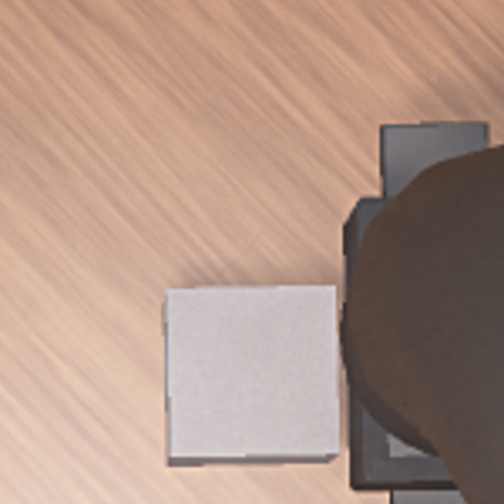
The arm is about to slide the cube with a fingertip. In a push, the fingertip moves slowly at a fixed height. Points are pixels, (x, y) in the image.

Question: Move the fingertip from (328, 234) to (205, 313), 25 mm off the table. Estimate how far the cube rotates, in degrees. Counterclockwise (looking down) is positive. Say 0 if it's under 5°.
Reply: 15
